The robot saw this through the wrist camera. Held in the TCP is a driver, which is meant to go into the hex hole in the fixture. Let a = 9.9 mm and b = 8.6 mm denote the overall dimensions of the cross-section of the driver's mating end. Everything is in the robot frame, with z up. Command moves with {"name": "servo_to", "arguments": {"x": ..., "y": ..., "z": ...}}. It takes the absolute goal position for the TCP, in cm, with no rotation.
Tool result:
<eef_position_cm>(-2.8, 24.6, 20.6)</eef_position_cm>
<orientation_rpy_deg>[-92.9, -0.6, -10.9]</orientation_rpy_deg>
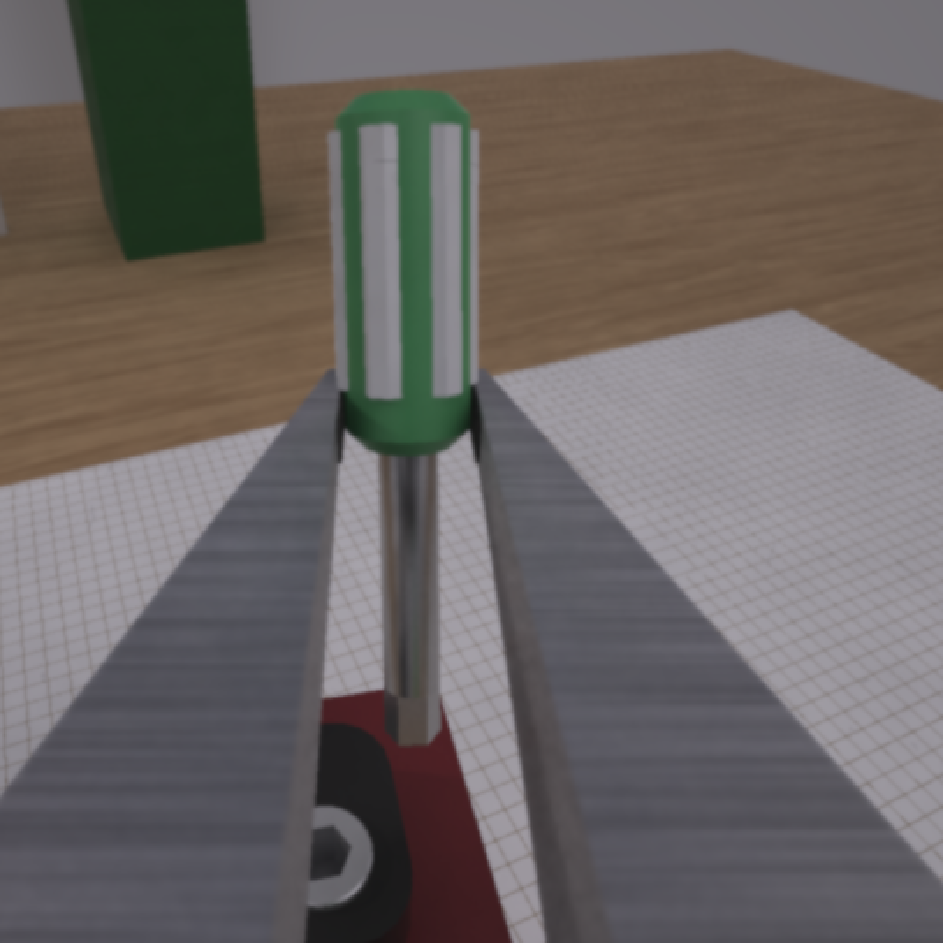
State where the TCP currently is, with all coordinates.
(-2.8, 24.6, 20.6)
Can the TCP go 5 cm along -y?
{"name": "servo_to", "arguments": {"x": -2.8, "y": 19.6, "z": 20.6}}
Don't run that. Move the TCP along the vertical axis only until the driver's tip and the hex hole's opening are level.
{"name": "servo_to", "arguments": {"x": -2.8, "y": 24.6, "z": 18.8}}
